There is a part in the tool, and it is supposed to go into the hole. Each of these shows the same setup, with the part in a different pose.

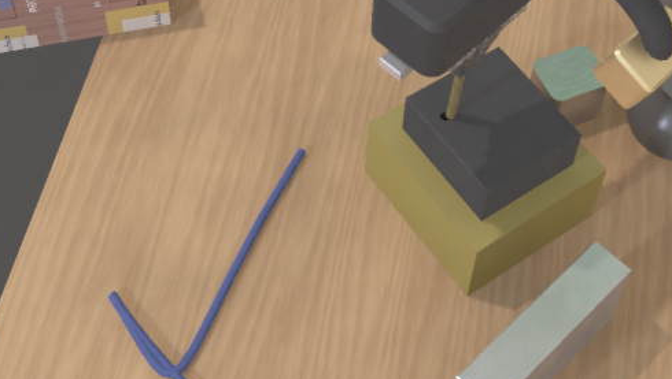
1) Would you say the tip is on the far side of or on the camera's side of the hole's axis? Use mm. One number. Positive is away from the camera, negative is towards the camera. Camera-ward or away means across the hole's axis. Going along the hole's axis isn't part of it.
1.2

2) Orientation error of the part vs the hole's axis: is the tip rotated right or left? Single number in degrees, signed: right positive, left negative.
-2

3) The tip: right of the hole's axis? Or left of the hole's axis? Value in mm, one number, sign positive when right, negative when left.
2.9

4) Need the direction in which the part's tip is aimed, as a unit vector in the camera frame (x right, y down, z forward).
[-0.14, 0.58, 0.80]

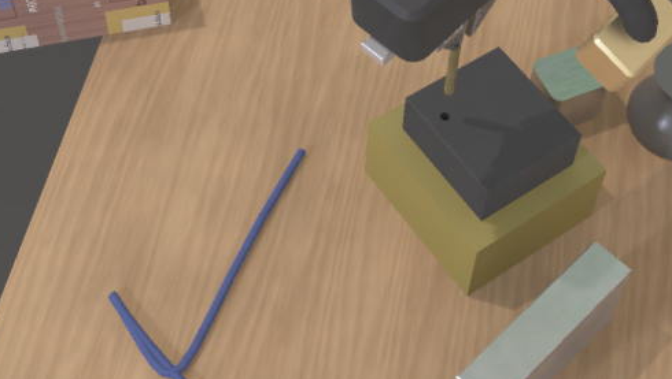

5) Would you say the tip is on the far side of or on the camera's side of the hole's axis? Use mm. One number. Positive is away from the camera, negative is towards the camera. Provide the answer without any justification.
0.0

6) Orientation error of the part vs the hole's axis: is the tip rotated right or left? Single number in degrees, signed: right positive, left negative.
0

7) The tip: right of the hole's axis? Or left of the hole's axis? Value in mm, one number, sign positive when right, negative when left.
0.0

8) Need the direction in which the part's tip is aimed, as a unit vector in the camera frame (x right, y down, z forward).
[-0.10, 0.60, 0.79]

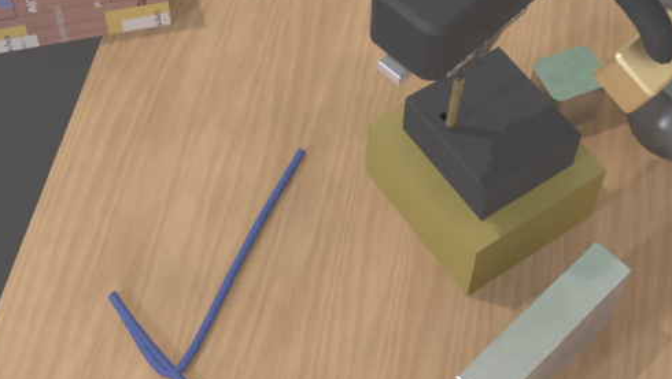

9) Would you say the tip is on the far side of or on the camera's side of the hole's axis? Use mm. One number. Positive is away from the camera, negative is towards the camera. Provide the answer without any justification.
-6.8

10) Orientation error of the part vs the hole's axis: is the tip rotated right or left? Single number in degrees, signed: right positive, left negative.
-1

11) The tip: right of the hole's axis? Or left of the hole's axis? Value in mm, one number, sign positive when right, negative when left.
3.6

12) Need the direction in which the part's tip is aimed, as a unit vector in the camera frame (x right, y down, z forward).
[-0.13, 0.63, 0.76]

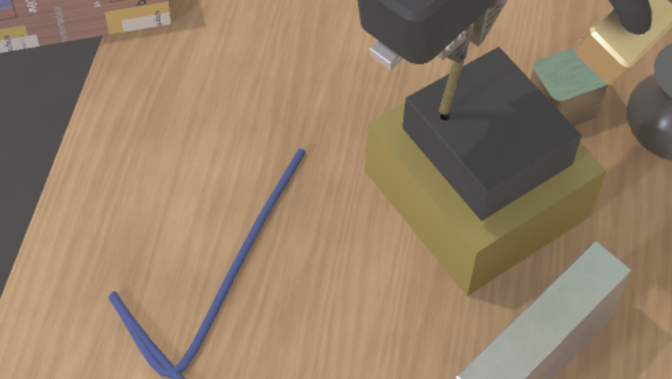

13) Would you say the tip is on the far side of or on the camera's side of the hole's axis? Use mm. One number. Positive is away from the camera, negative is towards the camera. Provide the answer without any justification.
0.8

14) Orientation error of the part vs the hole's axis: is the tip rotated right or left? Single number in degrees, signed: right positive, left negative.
-5

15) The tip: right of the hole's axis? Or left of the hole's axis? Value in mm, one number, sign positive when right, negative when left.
-1.0

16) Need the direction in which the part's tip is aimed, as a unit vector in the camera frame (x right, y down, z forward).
[-0.22, 0.70, 0.68]

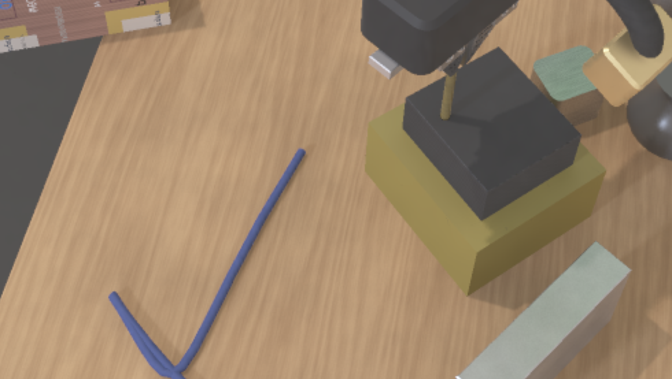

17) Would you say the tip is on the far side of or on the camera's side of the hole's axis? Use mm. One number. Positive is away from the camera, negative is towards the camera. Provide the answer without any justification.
0.0

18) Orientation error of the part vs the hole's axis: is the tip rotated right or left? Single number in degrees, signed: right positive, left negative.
0

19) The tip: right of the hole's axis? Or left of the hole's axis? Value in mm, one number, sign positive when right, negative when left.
0.0

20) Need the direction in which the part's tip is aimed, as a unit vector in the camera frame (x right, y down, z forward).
[-0.11, 0.61, 0.79]

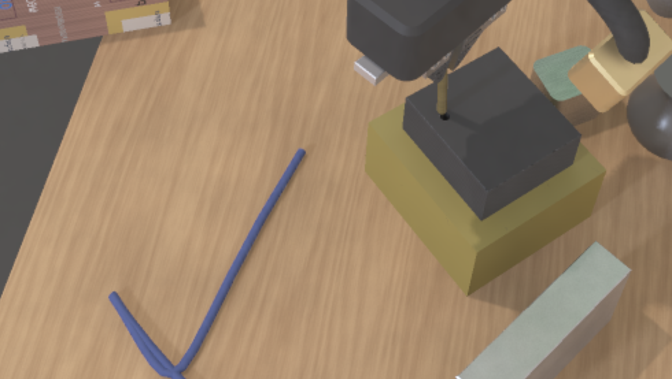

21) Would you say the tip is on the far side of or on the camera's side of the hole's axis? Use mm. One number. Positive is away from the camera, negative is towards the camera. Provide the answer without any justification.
2.9

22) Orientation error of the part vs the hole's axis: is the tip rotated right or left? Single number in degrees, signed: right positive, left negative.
3

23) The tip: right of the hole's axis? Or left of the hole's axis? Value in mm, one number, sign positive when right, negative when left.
-2.1

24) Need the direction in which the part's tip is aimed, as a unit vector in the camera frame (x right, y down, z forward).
[-0.03, 0.50, 0.87]

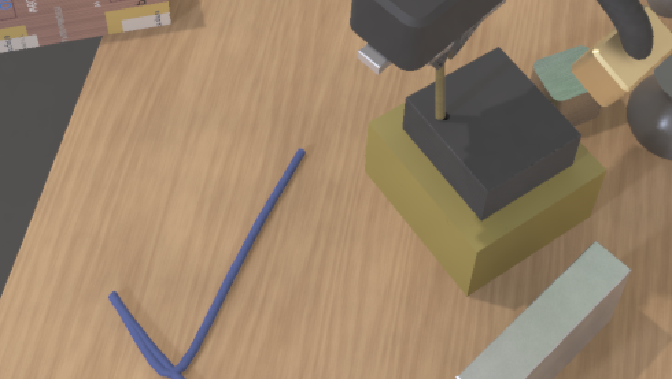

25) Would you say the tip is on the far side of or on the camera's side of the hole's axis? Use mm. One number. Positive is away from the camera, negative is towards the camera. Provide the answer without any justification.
-1.4

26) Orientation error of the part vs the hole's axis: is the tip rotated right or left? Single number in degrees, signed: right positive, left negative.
5

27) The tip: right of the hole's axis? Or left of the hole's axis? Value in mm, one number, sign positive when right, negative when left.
-2.6

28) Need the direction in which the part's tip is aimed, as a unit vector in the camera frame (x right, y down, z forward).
[-0.02, 0.68, 0.73]

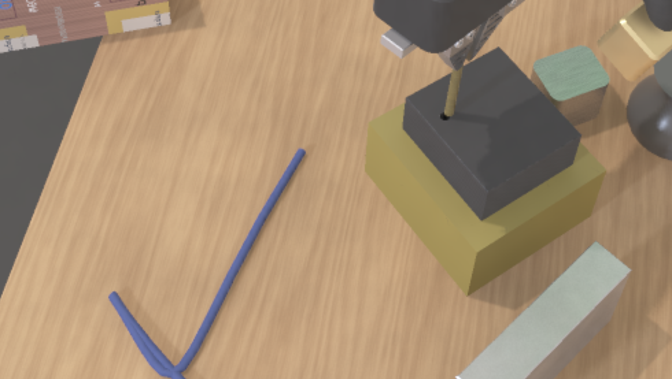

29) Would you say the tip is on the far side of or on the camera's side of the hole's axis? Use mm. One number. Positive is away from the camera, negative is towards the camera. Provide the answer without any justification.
1.4

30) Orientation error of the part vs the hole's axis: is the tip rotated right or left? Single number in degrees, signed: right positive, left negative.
-1

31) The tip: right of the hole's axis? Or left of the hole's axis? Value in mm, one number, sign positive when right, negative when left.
1.8

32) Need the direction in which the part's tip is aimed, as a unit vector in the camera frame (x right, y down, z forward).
[-0.13, 0.63, 0.77]
